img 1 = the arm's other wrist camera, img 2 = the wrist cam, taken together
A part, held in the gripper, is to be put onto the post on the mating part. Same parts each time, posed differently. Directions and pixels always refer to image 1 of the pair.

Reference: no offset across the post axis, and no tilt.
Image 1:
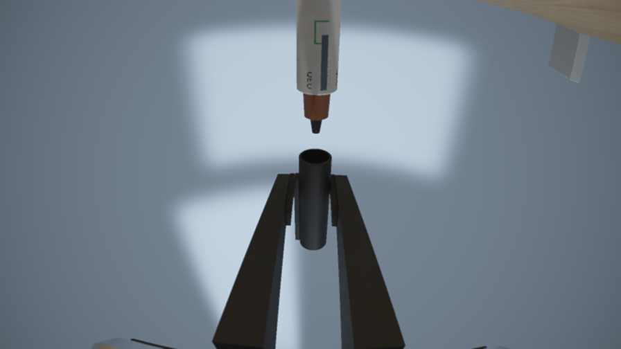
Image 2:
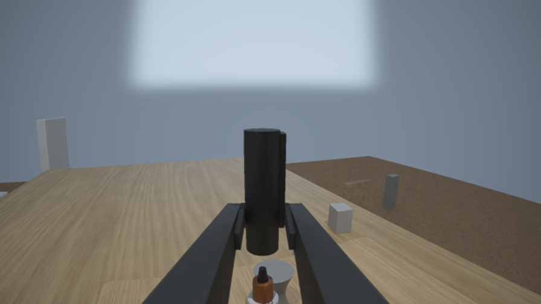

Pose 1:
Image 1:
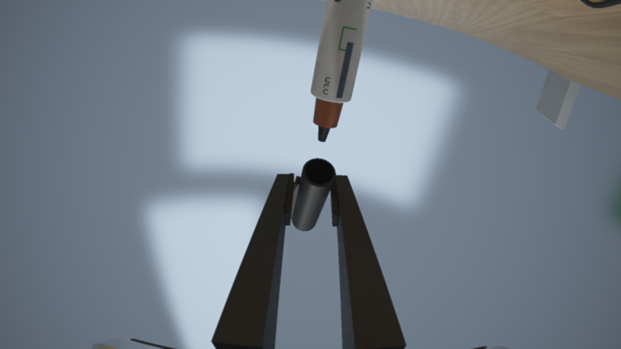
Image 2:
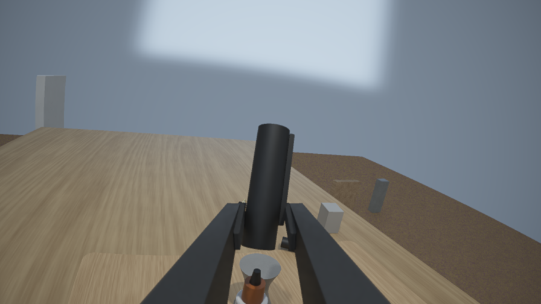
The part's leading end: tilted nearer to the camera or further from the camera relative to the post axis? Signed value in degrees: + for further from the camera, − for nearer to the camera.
-28
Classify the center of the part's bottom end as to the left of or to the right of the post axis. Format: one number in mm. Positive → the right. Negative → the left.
1.8
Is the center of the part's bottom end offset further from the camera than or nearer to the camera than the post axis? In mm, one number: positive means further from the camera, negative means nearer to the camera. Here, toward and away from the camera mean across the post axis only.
-1.1
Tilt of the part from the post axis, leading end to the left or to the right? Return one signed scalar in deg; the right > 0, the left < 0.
3
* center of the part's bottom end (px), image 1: [319, 171]
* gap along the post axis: 14.9 mm

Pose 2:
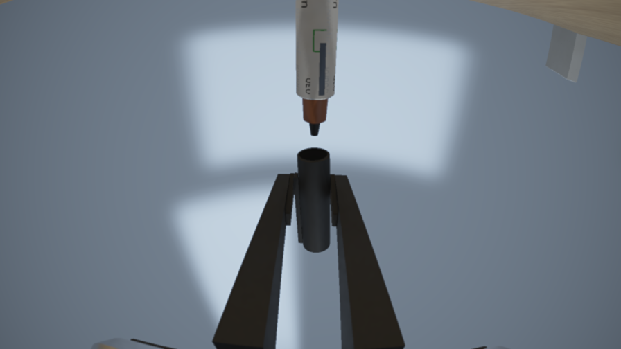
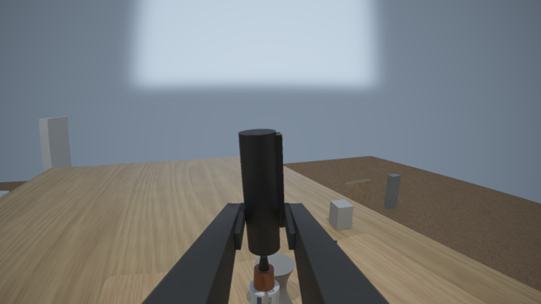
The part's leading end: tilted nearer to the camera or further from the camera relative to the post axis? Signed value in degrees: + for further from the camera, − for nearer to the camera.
4
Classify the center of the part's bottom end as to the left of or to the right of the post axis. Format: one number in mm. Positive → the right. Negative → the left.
-0.3
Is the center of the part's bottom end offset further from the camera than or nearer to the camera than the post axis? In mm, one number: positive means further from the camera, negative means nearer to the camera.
-4.3
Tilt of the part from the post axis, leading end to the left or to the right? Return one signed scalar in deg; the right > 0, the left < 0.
-3
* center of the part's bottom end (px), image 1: [313, 154]
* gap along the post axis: 8.0 mm

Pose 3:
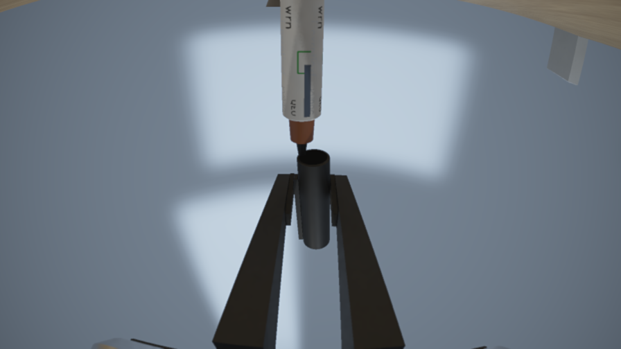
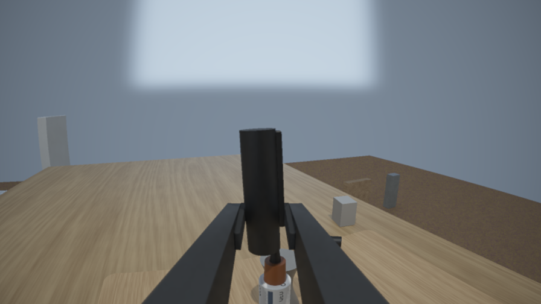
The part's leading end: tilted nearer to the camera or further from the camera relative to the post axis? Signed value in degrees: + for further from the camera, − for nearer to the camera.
-2
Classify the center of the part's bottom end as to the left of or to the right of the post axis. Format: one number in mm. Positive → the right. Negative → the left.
5.4
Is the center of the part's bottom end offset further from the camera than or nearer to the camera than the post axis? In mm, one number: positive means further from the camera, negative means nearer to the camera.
-1.7
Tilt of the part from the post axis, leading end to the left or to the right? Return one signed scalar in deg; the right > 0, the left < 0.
-3
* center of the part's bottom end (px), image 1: [313, 157]
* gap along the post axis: 0.6 mm

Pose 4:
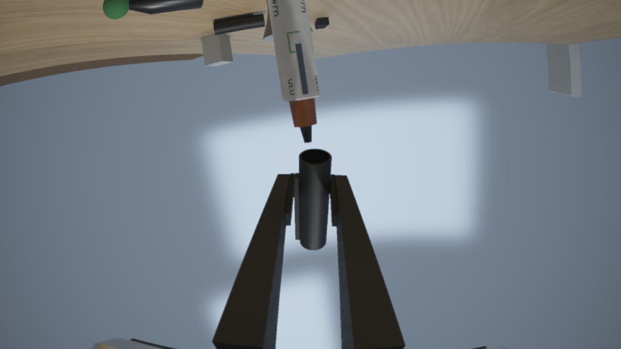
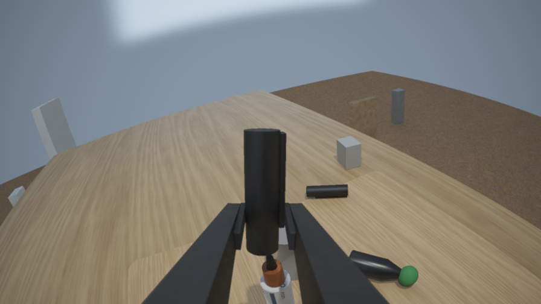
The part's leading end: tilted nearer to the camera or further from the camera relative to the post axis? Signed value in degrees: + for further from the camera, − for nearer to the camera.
-17
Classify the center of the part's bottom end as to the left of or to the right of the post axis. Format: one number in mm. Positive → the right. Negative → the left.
2.3
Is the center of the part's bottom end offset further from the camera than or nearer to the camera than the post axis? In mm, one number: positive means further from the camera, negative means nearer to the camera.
0.2
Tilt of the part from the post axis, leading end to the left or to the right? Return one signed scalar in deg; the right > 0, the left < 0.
8
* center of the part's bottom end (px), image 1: [315, 156]
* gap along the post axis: 7.1 mm
